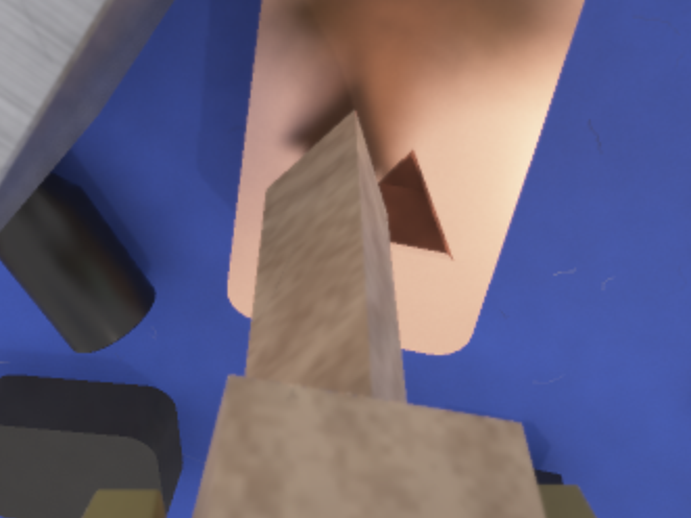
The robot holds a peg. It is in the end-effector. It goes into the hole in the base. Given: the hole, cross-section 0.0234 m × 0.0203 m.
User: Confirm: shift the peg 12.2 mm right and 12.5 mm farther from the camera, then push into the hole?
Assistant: No. Tilt the peg's rear end 7 deg left and 3 deg closer to the camera, pivoting on its tip. Roll it 5 deg counterclockwise, as seen from its rear end. Then make that move, and push it straight in.
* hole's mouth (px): [396, 216]
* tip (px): [335, 172]
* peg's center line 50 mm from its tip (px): [339, 390]
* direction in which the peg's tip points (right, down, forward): [-0.01, -0.56, 0.83]
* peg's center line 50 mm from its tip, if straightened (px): [295, 369]
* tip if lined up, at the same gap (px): [395, 238]
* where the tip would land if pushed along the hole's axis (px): [340, 152]
